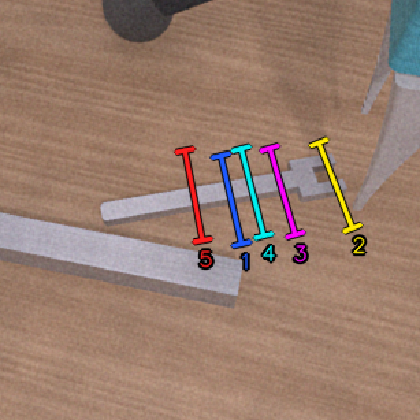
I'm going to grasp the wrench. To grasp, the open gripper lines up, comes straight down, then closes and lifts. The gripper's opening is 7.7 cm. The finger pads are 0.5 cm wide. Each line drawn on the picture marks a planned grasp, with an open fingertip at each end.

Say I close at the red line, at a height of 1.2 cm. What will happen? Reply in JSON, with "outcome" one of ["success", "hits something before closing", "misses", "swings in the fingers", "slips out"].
{"outcome": "misses"}
